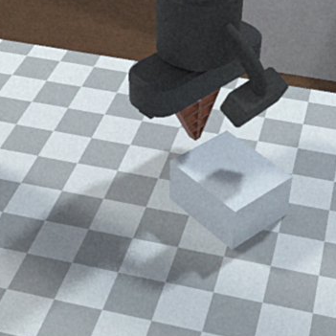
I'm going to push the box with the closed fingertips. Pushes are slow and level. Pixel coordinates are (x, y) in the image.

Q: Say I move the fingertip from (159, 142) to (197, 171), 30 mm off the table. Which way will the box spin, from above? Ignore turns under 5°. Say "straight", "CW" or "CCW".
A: CCW
